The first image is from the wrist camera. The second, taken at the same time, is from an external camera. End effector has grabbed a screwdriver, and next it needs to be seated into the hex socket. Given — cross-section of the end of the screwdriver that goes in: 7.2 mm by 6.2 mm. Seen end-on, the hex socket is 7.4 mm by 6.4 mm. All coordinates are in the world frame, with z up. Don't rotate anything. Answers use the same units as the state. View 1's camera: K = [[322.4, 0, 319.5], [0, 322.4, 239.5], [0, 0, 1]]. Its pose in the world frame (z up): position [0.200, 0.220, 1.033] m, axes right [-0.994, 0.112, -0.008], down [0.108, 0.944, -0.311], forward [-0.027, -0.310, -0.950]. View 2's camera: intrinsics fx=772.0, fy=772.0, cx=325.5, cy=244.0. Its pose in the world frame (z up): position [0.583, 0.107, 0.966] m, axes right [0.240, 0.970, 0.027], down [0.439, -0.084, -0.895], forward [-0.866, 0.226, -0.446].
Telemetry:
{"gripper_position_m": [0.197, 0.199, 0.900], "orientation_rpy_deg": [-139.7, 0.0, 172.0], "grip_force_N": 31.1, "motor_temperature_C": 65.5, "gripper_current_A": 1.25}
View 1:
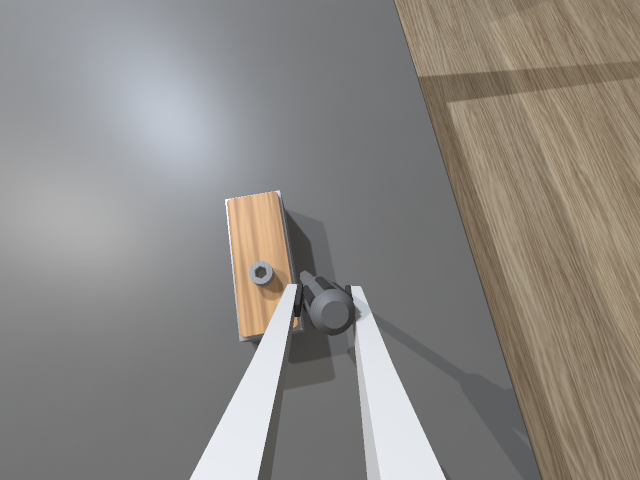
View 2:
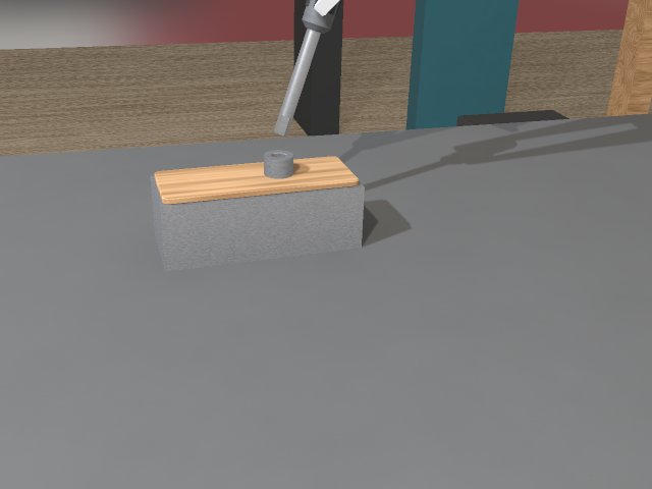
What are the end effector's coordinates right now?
[0.197, 0.199, 0.900]
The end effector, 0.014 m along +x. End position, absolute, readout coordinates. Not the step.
[0.211, 0.199, 0.900]
